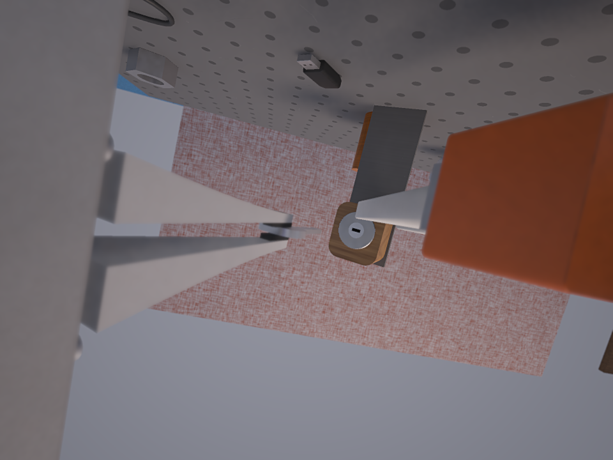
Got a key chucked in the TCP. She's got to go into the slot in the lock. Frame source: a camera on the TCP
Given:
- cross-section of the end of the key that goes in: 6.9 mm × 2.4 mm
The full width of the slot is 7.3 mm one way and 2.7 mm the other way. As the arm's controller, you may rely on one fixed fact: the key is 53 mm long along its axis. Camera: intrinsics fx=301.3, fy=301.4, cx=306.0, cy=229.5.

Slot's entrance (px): [356, 230]
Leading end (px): [317, 230]
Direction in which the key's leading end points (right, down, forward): [0.40, 0.01, 0.91]

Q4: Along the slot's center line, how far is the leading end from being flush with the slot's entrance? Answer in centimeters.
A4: Can't tell exactly from this far: probably 7.20 to 9.80 cm. A closer look would help.
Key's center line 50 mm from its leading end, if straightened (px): [274, 230]
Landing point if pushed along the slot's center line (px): [353, 230]

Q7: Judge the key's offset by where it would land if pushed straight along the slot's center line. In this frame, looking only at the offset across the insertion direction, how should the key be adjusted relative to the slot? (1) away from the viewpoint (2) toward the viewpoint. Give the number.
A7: 2

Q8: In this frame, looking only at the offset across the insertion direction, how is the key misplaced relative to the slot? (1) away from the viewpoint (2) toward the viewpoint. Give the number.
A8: 1

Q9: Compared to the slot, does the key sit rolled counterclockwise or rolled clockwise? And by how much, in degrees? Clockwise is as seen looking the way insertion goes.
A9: Unclear from this view: somewhere between 18° clockwise and 11° counterclockwise. A closer look or another angle would help.

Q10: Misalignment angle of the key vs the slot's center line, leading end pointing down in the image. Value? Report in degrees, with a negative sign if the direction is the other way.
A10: 1
